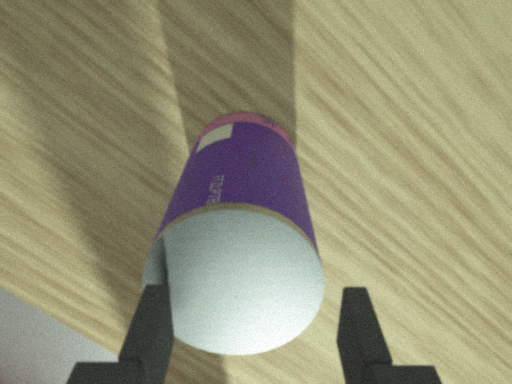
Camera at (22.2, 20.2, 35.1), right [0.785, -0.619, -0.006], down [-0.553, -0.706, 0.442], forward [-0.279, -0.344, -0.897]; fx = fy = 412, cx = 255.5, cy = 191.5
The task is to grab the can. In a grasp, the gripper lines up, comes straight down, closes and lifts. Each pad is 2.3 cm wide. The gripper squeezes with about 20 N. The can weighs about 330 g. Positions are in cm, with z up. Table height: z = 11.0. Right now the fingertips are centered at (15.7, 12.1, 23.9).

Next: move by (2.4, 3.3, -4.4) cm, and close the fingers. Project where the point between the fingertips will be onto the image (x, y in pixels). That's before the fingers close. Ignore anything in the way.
(251, 160)

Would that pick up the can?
No.

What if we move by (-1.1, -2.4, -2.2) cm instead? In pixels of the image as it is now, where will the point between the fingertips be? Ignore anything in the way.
(269, 323)

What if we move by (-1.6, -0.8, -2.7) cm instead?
(238, 299)

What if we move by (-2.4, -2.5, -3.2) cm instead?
(247, 322)

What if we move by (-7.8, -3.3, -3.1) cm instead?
(175, 383)
